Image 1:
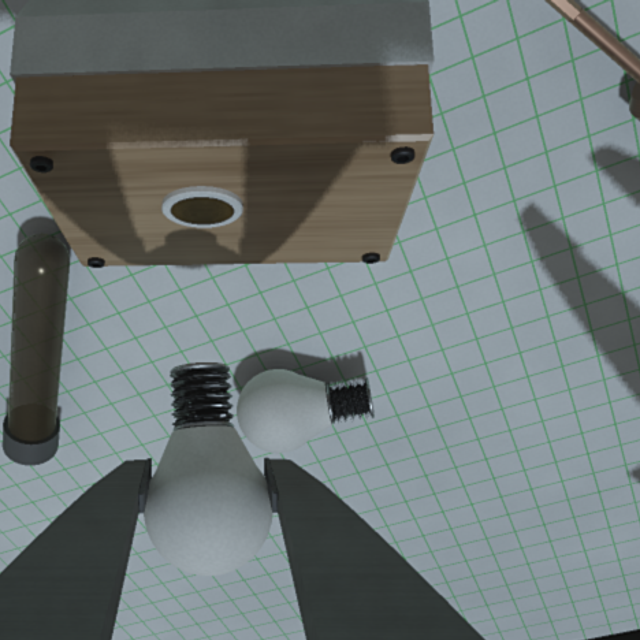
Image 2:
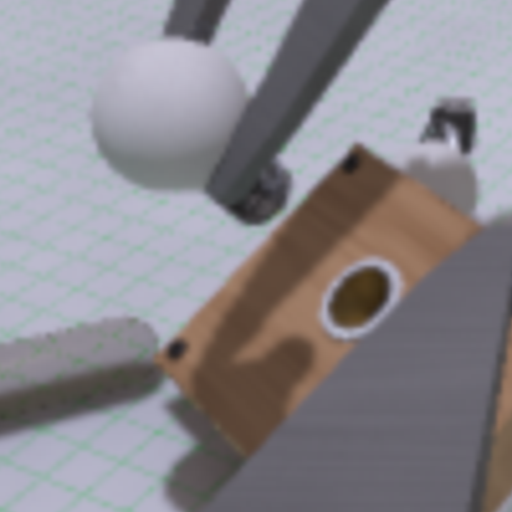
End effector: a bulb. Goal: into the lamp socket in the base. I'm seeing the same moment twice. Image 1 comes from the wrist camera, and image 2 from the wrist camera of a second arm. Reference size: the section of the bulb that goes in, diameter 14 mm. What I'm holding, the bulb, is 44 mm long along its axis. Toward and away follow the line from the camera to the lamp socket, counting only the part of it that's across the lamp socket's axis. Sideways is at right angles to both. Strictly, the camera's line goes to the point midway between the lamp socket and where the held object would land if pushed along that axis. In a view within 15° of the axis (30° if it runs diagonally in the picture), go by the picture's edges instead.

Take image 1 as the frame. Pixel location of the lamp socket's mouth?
(202, 211)

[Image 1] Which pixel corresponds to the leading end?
(199, 368)

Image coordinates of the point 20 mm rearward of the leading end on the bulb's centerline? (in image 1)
(205, 458)

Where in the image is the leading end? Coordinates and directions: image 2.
(264, 196)

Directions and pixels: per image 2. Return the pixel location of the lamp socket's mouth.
(359, 297)

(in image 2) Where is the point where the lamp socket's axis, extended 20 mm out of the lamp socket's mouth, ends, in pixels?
(311, 249)

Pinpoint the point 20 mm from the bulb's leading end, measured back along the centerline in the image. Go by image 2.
(206, 145)

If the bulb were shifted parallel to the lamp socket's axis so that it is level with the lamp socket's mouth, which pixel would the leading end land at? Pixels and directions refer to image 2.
(362, 294)

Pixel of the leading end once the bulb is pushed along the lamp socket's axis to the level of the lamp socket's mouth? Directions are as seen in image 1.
(202, 209)

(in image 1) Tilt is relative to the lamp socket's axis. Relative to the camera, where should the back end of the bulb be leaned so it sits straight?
Toward the camera

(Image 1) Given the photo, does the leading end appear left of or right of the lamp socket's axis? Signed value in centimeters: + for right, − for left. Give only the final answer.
0.00

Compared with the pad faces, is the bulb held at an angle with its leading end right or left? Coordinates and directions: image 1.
Left

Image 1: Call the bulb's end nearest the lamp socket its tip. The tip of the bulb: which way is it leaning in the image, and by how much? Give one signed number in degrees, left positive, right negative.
4°

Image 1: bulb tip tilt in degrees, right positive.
-4
